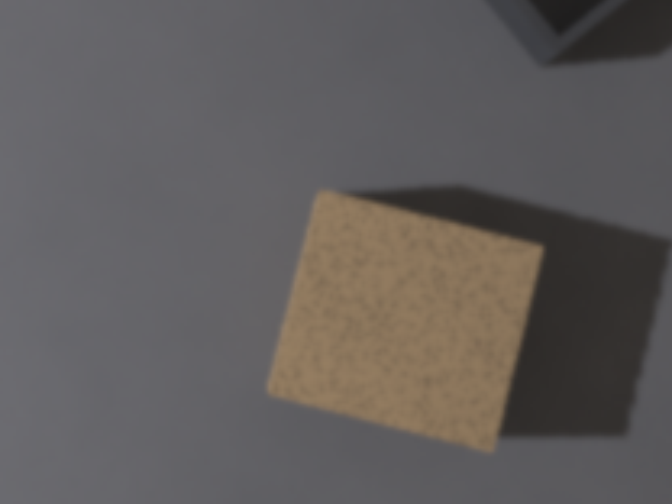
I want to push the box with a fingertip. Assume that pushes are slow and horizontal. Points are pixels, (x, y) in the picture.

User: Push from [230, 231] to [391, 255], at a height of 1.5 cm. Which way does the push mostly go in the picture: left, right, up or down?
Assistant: right

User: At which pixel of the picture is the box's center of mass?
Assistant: [401, 317]

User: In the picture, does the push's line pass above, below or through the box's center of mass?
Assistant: Above it

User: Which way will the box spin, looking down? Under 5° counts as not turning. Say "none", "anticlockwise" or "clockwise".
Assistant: clockwise
